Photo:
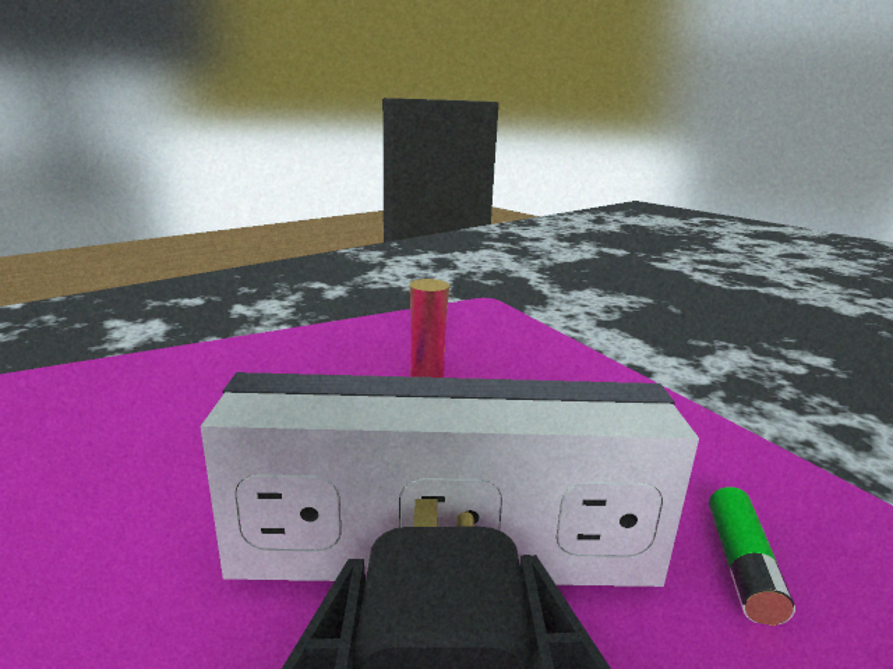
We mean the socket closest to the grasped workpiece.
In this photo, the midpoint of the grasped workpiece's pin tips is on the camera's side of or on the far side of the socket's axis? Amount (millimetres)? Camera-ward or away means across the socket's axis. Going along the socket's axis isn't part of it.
1.7 mm to the camera's side
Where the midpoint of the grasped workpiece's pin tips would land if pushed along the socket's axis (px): (444,512)
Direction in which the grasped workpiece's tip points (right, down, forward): [0.01, -0.41, 0.91]
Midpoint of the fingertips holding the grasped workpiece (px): (442,577)
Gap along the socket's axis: 2.0 mm
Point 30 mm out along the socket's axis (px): (452,600)
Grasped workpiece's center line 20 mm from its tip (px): (444,572)
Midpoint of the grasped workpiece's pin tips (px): (444,517)
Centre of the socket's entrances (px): (450,517)
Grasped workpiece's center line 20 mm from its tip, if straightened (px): (445,570)
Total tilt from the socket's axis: 2.3 degrees
